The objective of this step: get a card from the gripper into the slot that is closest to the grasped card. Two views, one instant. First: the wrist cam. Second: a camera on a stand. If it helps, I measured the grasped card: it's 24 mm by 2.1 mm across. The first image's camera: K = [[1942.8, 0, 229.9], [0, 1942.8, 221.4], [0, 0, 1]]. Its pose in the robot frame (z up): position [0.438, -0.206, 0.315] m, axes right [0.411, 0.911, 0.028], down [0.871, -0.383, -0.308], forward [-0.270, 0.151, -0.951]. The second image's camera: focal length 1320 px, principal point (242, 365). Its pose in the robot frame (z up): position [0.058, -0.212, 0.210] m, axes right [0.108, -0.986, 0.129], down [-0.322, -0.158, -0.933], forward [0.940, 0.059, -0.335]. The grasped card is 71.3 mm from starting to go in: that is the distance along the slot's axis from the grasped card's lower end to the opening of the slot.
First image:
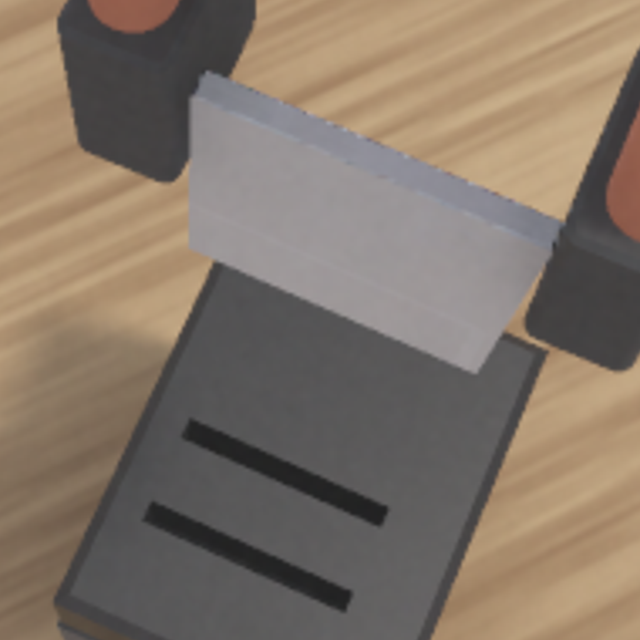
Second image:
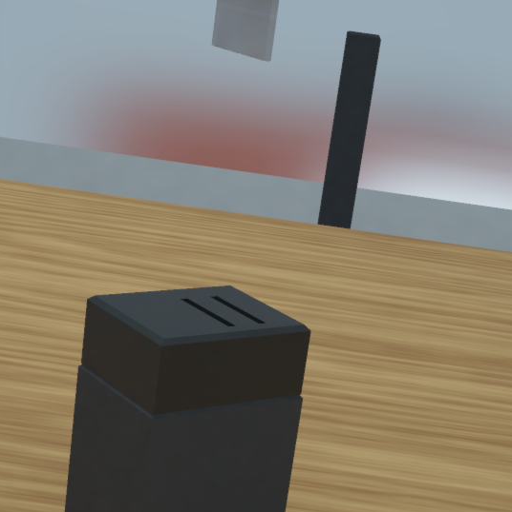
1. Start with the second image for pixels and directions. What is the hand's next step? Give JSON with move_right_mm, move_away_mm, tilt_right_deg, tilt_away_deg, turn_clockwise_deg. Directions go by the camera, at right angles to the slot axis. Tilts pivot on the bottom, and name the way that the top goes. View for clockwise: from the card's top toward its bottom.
{"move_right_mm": 0.0, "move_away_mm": 0.0, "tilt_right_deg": 0, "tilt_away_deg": 0, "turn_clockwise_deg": 0}
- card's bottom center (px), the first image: (335, 299)
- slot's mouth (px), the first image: (284, 472)
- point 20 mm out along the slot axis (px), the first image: (295, 436)
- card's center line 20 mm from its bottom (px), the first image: (359, 218)
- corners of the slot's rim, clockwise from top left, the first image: (189, 417), (389, 507), (381, 528), (180, 438)
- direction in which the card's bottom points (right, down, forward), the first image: [-0.03, 0.31, 0.95]
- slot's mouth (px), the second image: (207, 312)
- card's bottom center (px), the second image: (240, 53)
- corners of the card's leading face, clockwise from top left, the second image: (211, 45), (217, 45), (270, 61), (264, 61)
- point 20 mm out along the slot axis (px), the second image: (216, 243)
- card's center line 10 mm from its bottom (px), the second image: (245, 14)
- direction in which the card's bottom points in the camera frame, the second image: [-0.13, 0.93, 0.33]
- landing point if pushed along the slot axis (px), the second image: (207, 312)
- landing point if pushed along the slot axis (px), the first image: (285, 472)
